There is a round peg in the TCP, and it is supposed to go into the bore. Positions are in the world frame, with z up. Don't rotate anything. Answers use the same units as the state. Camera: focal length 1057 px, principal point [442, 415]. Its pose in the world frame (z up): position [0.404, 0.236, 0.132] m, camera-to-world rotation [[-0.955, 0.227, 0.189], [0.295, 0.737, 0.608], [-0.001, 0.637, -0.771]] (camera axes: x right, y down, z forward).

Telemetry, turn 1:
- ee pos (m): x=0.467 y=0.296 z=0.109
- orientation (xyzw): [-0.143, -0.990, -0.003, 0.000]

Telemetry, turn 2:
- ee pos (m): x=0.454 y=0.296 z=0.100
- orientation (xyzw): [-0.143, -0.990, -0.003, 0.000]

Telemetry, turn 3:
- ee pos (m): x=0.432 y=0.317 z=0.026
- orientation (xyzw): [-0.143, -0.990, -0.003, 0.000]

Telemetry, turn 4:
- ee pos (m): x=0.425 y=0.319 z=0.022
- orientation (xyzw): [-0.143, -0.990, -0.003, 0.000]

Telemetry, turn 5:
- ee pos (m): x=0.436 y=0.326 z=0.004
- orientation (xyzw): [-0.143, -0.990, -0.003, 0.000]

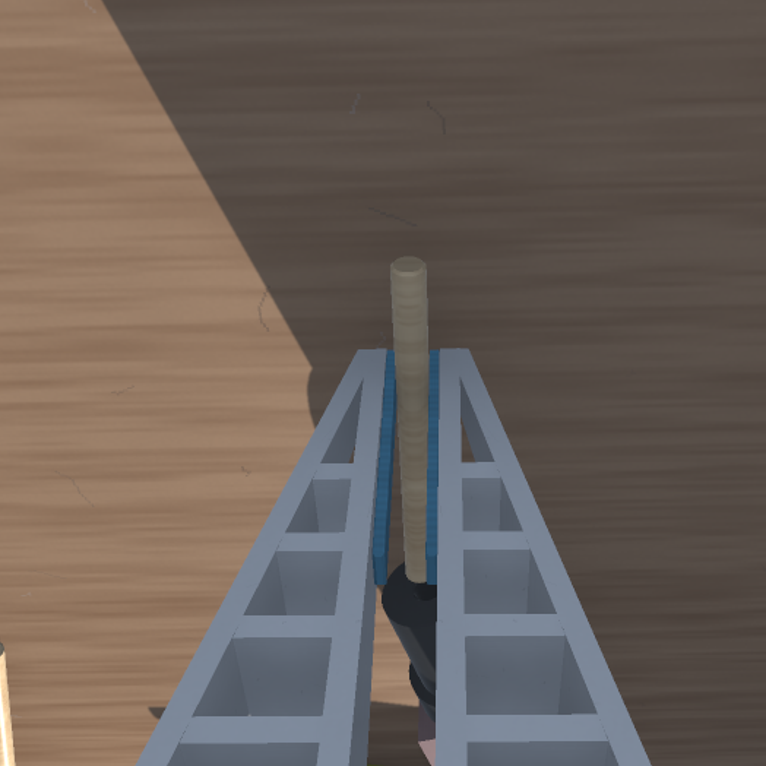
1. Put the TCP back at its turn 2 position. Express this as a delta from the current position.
x=0.018 y=-0.030 z=0.096
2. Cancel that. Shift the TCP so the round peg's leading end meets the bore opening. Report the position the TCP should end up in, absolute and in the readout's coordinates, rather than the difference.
x=0.436 y=0.330 z=0.003
